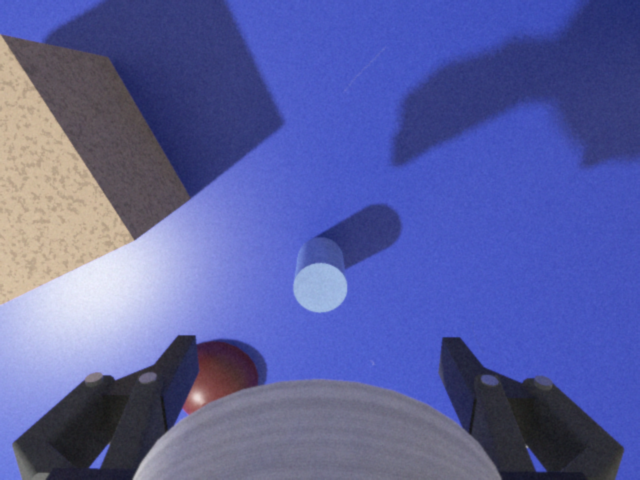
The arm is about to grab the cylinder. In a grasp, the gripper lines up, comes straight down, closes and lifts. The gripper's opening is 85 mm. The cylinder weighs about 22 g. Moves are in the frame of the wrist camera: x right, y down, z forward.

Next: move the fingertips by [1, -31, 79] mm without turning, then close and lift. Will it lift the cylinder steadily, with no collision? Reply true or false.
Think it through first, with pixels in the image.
Open fingertips: [242, 256] and [398, 258]
Their height above the table: 24 mm
Way in: clear.
The fingers overlap it by 18 mm from their tips.
Width at the pads: 26 mm
Once gripped, the pads press on it about 10° from head-on.
Weight: about 22 g
Center of mass: [320, 272], 9 mm horizontally from the middle of where it's gripped
The pads can hold that.
Answer: true
